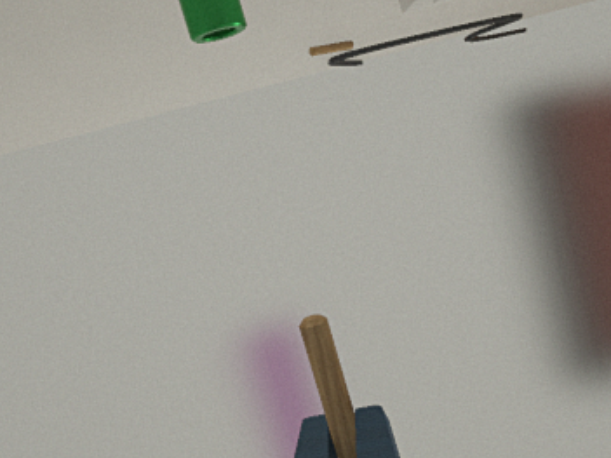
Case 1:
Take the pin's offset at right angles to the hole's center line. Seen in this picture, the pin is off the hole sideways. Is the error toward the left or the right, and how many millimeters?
Toward the right, 1.3 mm
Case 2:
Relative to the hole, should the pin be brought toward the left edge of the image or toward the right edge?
It should be brought toward the left edge.
